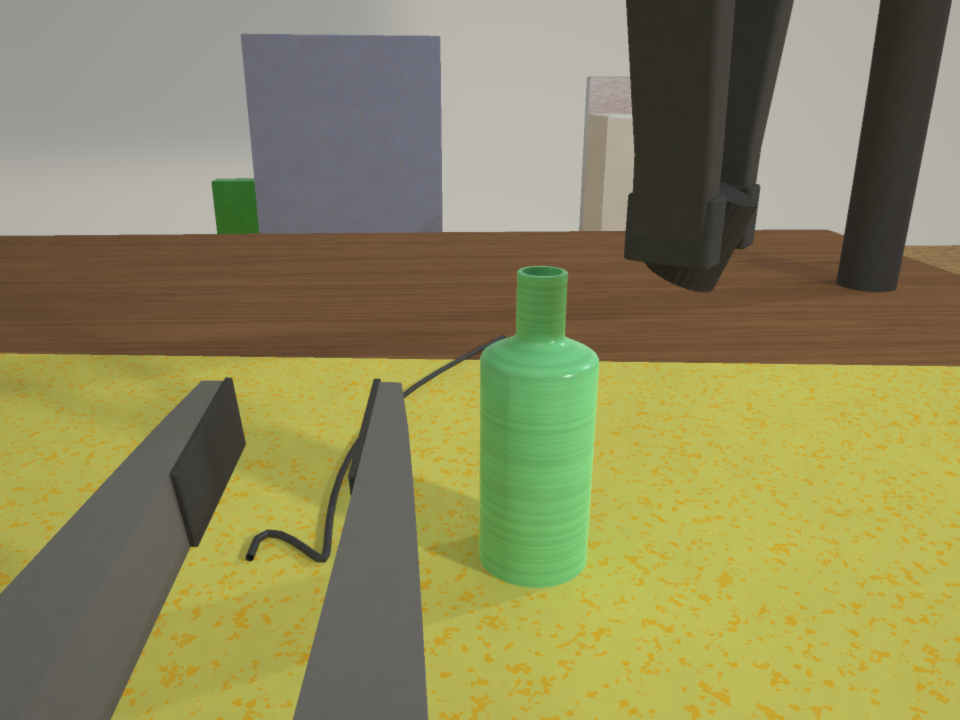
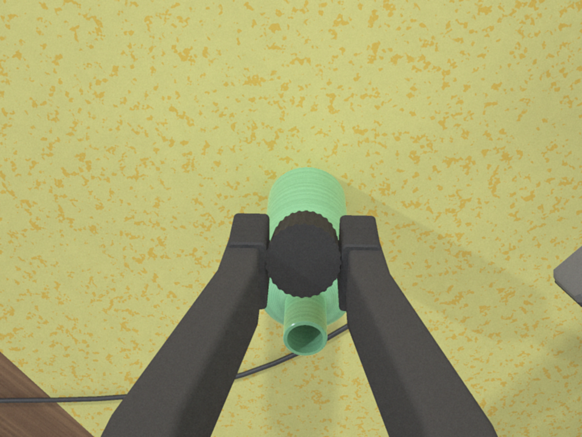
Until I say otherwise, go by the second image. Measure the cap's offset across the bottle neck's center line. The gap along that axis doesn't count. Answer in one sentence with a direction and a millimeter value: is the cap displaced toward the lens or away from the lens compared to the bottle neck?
It is displaced 41.2 mm toward the lens.

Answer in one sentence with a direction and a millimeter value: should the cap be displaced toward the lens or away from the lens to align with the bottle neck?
It should be displaced 41.2 mm away from the lens.

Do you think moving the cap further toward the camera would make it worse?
Yes

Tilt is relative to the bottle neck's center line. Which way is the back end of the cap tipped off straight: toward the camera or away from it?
The back end is tipped toward the camera.
